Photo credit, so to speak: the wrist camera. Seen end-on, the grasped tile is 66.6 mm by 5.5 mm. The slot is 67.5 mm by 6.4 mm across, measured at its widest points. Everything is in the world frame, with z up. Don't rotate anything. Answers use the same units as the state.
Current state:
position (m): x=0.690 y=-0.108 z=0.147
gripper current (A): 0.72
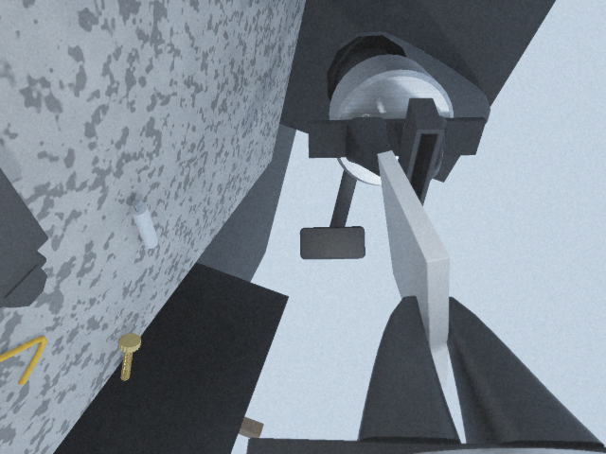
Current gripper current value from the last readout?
0.72 A

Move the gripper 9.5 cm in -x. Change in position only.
x=-0.095 y=0.000 z=0.000
